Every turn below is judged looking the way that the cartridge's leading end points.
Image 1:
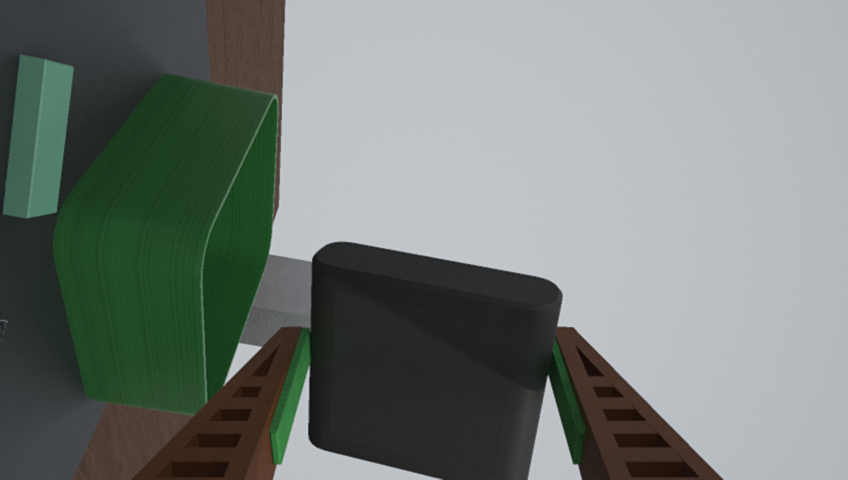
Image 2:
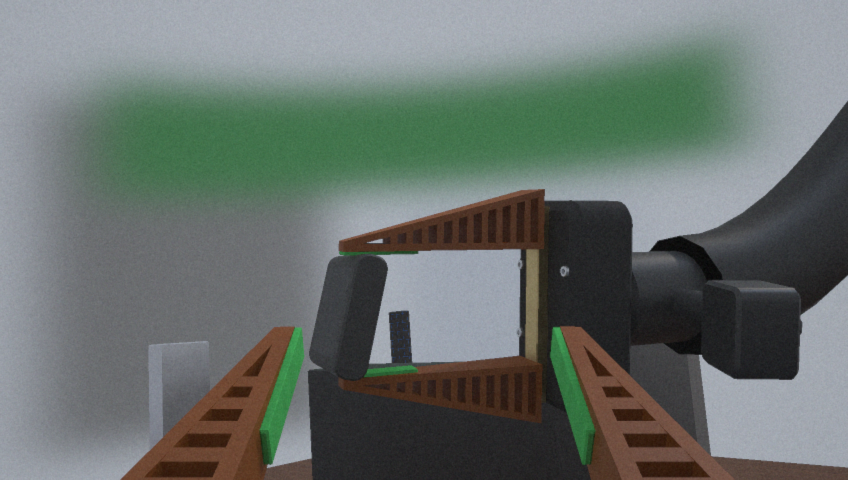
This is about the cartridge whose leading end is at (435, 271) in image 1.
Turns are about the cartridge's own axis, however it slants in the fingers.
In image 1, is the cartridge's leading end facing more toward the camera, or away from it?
Toward

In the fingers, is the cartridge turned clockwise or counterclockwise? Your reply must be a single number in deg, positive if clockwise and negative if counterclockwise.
-14
